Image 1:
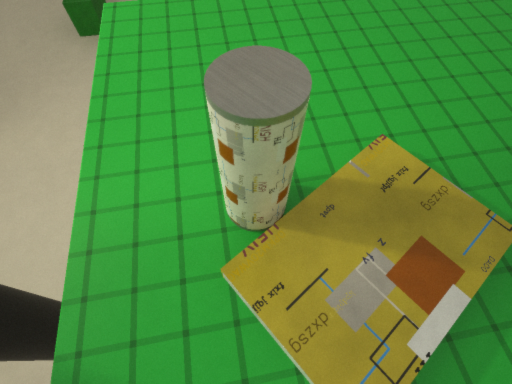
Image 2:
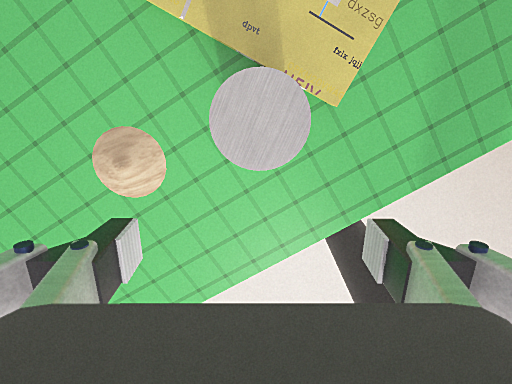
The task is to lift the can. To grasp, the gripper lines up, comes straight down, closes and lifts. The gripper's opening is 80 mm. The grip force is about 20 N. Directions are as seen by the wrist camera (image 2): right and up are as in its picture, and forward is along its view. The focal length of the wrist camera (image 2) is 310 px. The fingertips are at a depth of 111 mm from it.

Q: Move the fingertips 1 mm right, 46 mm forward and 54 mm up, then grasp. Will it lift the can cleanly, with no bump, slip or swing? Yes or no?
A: No
